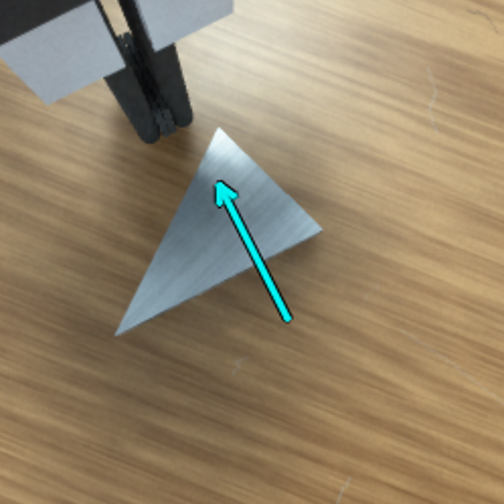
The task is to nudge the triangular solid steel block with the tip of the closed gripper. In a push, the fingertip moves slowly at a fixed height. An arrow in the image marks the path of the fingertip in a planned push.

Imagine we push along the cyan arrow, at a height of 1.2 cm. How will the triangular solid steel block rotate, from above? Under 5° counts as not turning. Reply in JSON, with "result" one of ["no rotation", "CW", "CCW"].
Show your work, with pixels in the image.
The push goes from (287, 318) to (219, 185).
In the image, it goes mostly up.
The center of mass is at (220, 233).
The push's line passes right of the center of mass.
Pushing up, right of the center of mass, turns it counterclockwise.
Answer: {"result": "CCW"}
